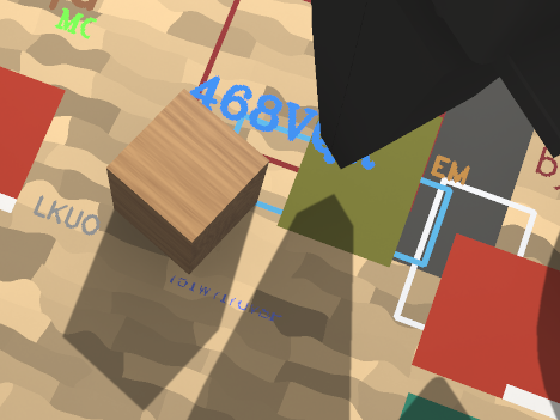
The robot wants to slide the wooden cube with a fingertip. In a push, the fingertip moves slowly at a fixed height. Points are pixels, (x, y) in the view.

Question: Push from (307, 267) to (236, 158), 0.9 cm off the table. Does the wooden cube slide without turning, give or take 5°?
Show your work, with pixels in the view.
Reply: In the view, it goes mostly up.
The center of mass is at (186, 186). Projected to the push's height, it's at (186, 196).
The push's line passes right of the center of mass.
Pushing up, right of the center of mass, turns it counterclockwise.
Answer: No.
